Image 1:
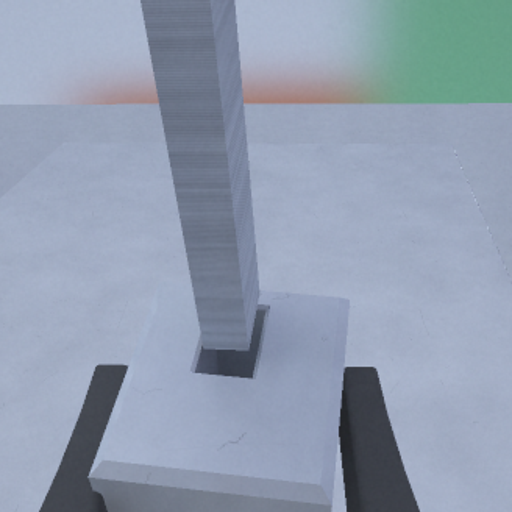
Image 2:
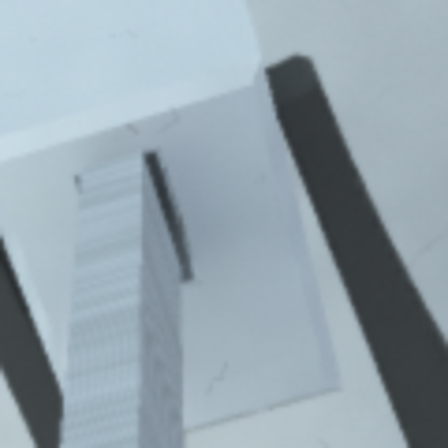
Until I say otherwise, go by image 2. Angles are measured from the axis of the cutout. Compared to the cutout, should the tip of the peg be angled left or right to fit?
Left.

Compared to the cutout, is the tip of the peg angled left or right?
Right.

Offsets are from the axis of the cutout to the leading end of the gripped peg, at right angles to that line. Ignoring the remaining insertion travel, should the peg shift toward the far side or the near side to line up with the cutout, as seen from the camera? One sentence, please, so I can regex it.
It should shift toward the far side.

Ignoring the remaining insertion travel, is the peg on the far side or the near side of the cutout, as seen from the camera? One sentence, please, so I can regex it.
It is on the near side.
